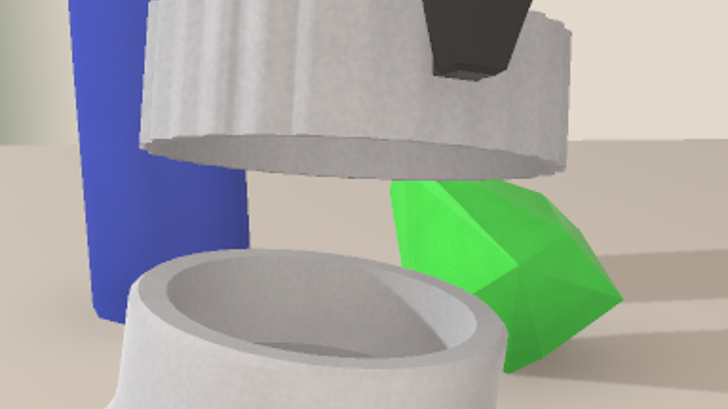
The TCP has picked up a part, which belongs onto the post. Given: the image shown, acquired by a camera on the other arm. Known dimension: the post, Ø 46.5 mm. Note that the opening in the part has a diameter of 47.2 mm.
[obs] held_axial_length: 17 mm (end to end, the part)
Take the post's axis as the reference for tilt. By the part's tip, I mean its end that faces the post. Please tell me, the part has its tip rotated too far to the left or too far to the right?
Too far to the right.

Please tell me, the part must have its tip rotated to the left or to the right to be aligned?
To the left.

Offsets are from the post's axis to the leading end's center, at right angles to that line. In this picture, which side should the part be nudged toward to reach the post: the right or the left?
It should be nudged toward the left.

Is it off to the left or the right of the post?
right

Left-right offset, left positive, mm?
-1.5 mm

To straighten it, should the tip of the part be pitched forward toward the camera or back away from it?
The tip should be pitched back away from the camera.

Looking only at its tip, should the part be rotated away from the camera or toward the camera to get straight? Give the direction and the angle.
Away from the camera, 19°

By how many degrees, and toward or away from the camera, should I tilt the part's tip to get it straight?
19 degrees, away from the camera.
